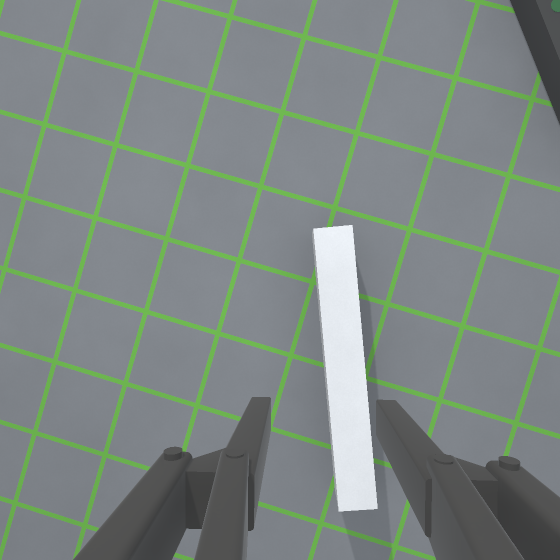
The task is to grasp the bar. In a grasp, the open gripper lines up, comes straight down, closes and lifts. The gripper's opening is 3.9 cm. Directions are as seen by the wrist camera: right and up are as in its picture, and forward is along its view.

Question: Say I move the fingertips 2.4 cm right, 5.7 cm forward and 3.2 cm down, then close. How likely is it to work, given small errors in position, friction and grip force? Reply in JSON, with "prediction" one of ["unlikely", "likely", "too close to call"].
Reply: {"prediction": "too close to call"}

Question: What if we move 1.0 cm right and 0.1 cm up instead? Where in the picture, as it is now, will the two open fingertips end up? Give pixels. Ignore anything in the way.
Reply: (298, 413) and (403, 415)

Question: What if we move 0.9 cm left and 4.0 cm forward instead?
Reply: (254, 387) and (337, 389)

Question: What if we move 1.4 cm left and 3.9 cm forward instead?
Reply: (241, 387) and (325, 389)

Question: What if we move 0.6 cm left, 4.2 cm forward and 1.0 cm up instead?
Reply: (260, 365) and (343, 367)
